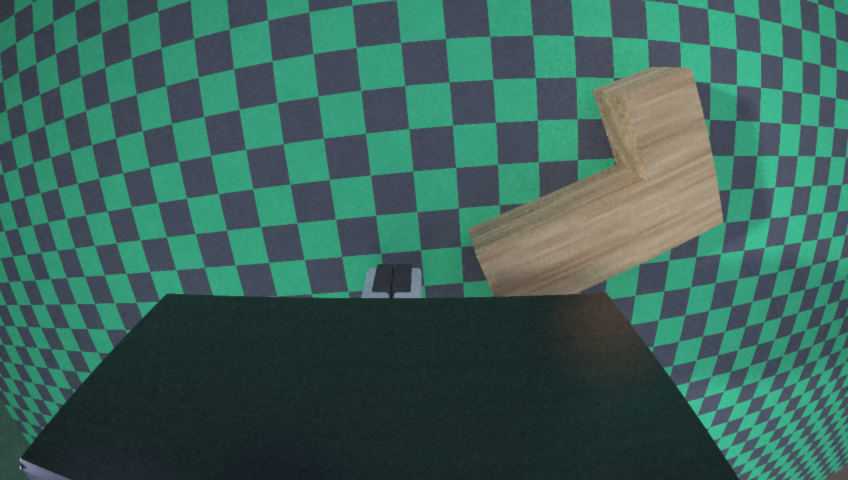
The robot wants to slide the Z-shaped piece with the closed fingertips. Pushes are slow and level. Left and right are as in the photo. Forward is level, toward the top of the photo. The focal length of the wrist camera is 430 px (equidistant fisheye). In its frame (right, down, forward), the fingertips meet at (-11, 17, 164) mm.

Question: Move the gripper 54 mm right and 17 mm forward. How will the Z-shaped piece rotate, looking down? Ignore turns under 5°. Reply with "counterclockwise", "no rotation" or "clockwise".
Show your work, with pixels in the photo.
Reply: The push goes from (395, 283) to (536, 241).
In the photo, it goes mostly right.
The center of mass is at (600, 225). Projected to the push's height, it's at (595, 220).
The push's line passes through the center of mass.
Pushing right, through the center of mass, slides it with almost no turn.
Answer: no rotation

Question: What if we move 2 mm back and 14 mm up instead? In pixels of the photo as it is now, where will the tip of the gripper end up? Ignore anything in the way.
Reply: (393, 307)

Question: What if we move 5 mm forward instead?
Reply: (394, 272)

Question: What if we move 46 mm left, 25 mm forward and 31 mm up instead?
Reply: (242, 254)
